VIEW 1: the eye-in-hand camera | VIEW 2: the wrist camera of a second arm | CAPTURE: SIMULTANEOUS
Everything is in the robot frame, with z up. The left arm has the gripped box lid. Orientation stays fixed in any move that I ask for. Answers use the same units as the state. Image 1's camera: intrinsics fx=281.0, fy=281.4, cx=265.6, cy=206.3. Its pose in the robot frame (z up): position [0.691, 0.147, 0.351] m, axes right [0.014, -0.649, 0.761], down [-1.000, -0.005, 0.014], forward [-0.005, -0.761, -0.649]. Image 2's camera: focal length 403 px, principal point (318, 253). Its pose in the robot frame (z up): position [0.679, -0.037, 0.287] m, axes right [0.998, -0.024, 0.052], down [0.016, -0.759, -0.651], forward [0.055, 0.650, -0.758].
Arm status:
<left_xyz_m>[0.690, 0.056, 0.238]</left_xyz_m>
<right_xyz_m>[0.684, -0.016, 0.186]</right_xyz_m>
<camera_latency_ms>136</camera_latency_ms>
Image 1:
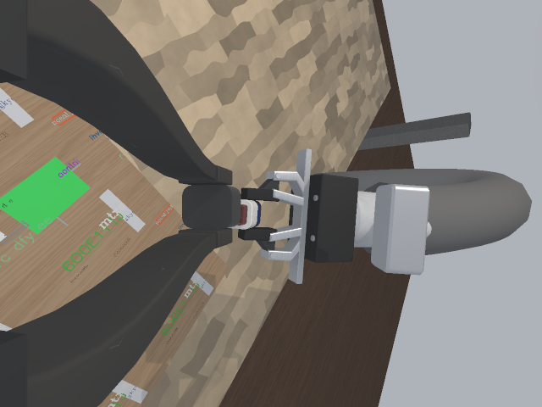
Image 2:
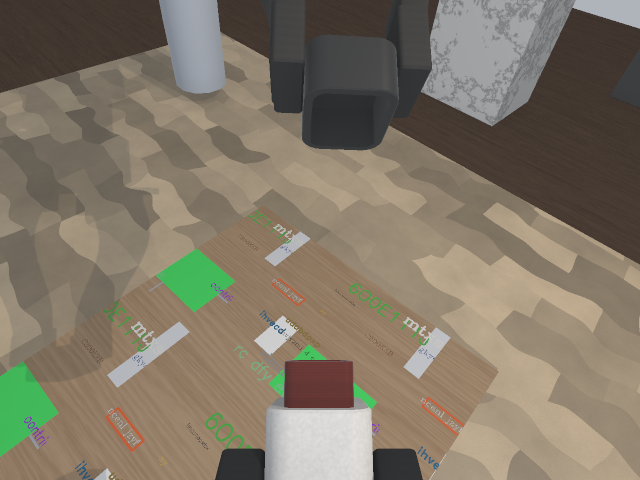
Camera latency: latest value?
136 ms
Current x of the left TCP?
0.690
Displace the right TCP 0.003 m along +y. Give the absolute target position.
[0.684, -0.013, 0.186]
